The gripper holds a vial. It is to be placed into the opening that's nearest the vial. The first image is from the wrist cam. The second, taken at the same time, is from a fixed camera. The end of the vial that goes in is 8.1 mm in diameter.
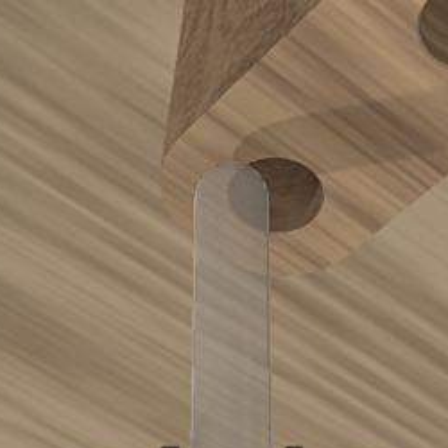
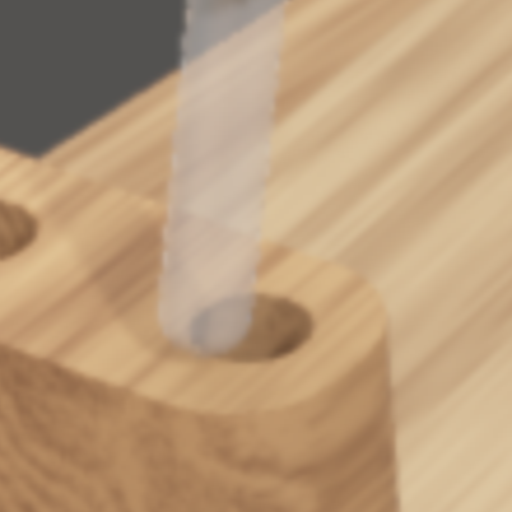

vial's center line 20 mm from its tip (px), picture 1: (231, 317)
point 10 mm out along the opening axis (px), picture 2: (243, 231)
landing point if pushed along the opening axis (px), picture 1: (232, 163)
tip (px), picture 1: (231, 170)
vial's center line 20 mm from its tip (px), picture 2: (221, 148)
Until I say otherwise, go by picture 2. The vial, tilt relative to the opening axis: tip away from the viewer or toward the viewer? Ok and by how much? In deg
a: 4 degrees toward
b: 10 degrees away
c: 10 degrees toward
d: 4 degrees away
a
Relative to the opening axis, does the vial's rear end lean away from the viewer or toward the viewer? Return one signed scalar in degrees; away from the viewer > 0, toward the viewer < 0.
4
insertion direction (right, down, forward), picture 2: [0.02, 0.80, 0.60]
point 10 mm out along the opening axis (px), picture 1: (271, 257)
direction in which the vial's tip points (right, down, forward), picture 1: [0.00, -0.86, 0.50]
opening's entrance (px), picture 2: (251, 325)
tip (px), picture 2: (201, 349)
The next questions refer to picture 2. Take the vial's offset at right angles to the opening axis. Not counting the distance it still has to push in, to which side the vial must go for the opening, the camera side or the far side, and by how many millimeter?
To the far side, 5.0 mm.
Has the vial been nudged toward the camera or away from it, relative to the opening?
Toward it
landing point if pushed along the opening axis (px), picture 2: (202, 362)
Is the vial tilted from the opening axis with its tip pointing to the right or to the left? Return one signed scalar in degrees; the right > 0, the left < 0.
-9
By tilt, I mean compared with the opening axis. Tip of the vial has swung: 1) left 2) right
1
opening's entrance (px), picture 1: (275, 197)
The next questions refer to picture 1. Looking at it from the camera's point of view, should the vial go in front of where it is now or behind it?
behind
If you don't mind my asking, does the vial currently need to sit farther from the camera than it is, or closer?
farther
